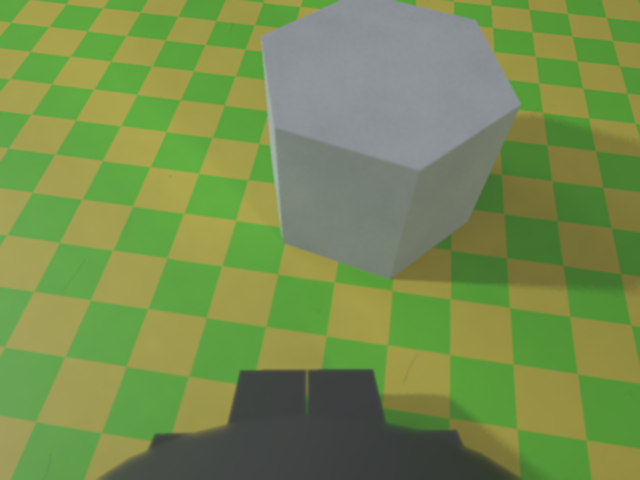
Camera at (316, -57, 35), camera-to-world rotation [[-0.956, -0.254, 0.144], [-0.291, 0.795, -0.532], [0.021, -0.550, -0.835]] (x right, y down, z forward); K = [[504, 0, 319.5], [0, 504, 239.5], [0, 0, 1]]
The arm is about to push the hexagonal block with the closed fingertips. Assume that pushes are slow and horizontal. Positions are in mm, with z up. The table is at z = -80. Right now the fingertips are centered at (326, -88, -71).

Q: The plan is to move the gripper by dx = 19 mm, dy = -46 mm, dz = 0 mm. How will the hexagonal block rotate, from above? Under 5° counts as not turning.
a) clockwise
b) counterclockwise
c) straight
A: a
